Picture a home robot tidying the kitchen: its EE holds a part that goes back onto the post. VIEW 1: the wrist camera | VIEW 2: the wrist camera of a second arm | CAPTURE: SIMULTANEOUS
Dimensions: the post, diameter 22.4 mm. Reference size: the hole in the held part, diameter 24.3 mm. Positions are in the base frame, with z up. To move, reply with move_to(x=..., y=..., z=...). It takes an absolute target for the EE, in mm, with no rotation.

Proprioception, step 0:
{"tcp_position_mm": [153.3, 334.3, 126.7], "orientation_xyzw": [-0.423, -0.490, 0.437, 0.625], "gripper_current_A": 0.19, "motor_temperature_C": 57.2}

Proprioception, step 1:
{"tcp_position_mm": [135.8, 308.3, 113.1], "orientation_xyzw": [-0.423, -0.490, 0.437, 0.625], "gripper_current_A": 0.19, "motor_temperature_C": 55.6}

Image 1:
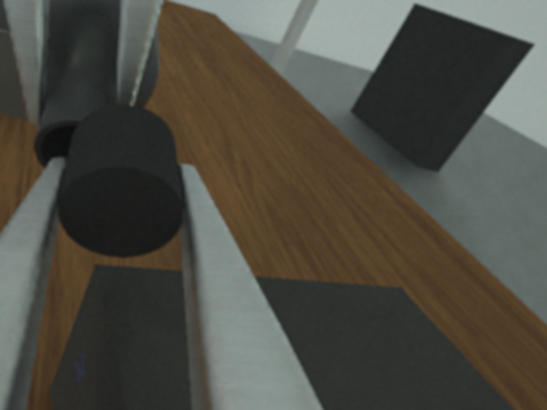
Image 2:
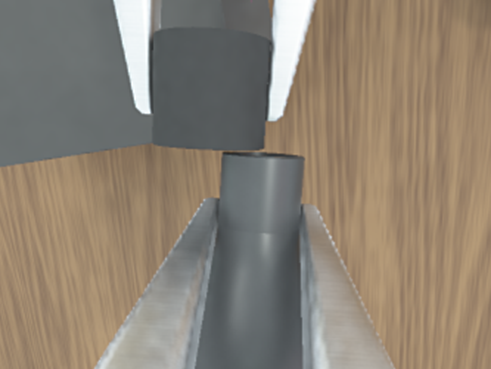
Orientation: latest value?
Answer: [-0.423, -0.490, 0.437, 0.625]

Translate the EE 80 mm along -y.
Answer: move_to(x=135.8, y=228.3, z=113.1)

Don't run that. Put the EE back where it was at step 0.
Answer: move_to(x=153.3, y=334.3, z=126.7)
